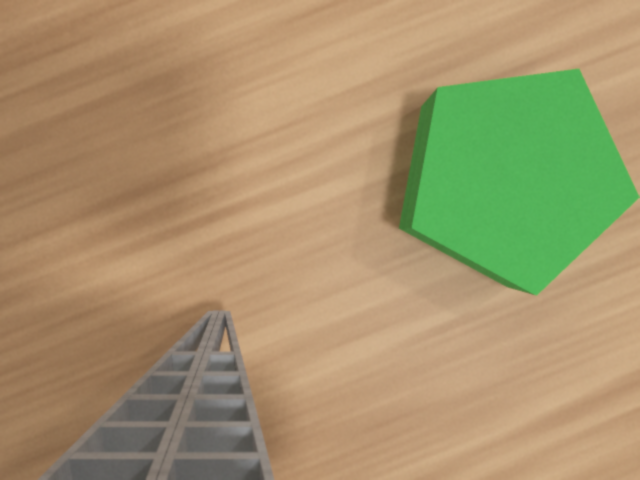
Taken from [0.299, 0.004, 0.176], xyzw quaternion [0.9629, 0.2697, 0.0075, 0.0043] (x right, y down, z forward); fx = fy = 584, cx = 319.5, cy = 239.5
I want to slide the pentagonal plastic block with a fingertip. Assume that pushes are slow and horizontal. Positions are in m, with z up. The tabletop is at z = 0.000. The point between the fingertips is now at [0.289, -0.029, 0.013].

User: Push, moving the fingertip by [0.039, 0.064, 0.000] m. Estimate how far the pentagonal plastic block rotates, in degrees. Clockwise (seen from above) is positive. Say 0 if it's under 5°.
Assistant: 0

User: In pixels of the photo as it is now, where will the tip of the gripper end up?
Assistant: [457, 193]

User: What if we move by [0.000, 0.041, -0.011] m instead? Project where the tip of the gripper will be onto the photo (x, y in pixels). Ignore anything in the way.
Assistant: [297, 193]
